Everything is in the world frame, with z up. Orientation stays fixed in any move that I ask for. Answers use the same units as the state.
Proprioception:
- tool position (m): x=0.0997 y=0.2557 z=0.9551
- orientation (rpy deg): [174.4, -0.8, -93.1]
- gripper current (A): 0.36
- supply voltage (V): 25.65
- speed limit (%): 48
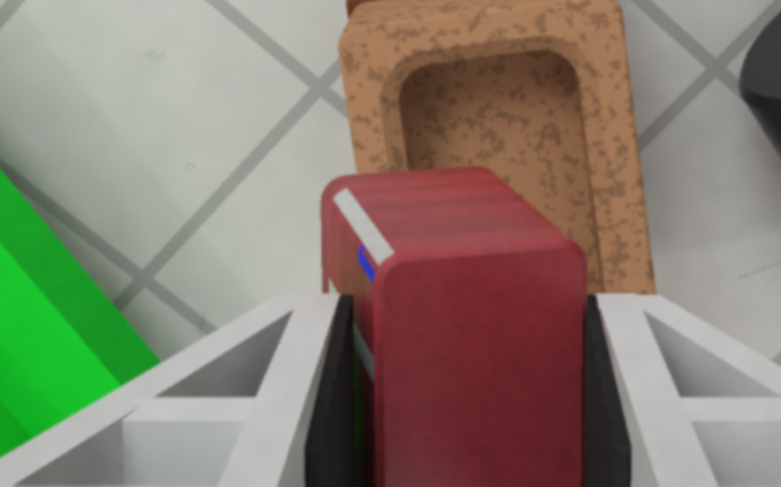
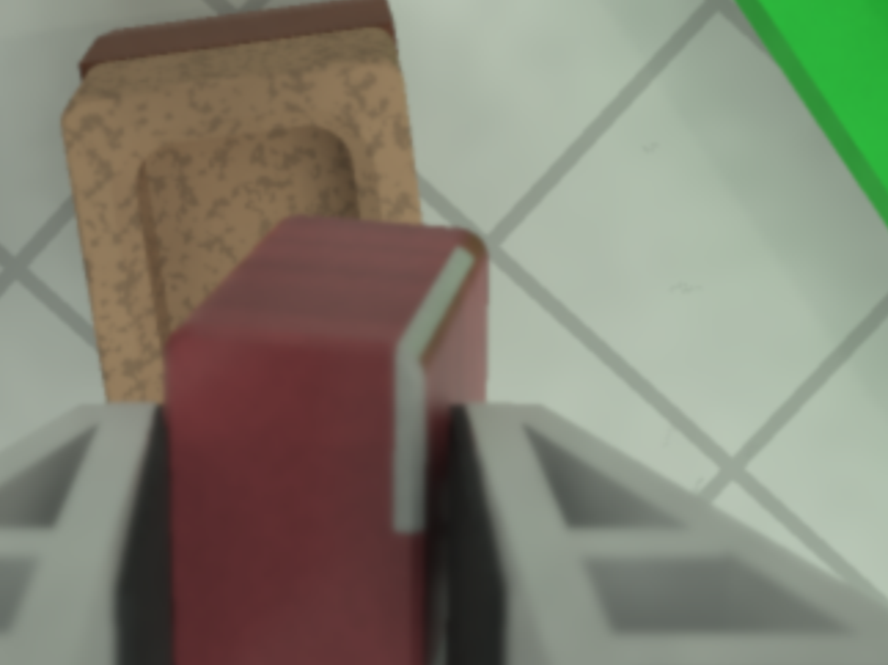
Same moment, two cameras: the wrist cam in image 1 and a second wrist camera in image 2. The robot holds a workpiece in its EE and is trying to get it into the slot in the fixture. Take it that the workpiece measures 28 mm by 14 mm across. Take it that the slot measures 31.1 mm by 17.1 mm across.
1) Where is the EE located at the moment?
x=0.0997 y=0.2557 z=0.9551
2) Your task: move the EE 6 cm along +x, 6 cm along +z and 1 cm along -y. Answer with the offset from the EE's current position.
x=0.0600 y=-0.0100 z=0.0600
